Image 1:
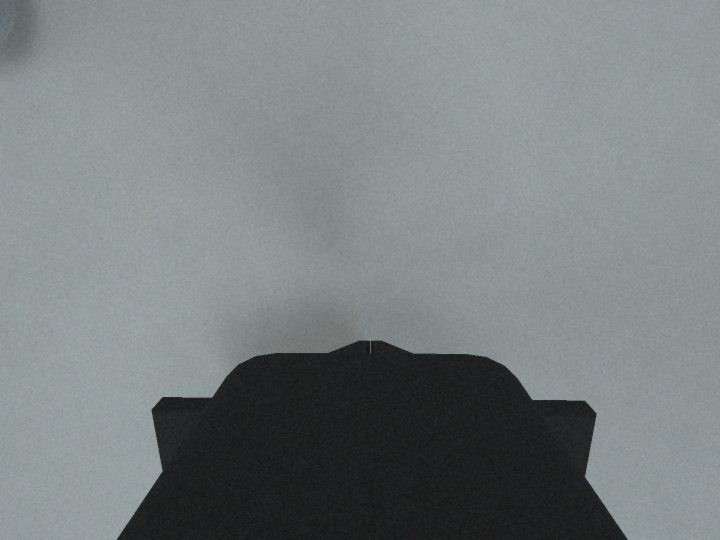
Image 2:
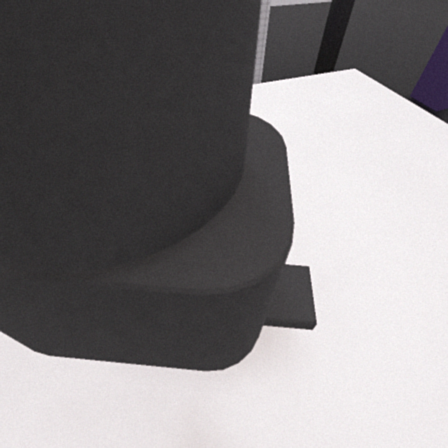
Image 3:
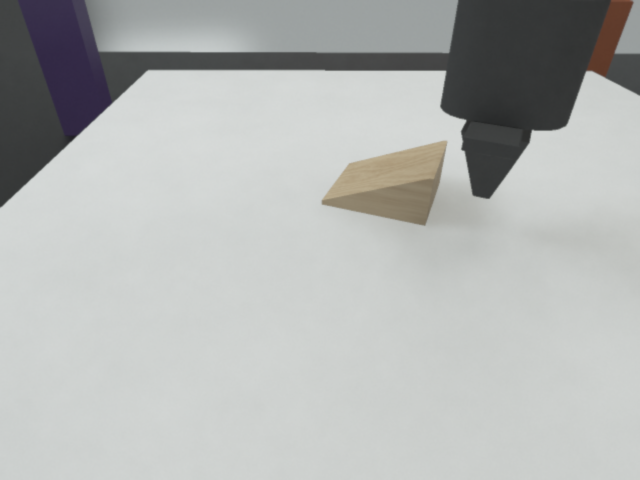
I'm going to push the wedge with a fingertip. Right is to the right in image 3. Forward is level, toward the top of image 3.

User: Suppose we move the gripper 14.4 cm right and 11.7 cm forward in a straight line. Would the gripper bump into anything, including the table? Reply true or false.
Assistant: false
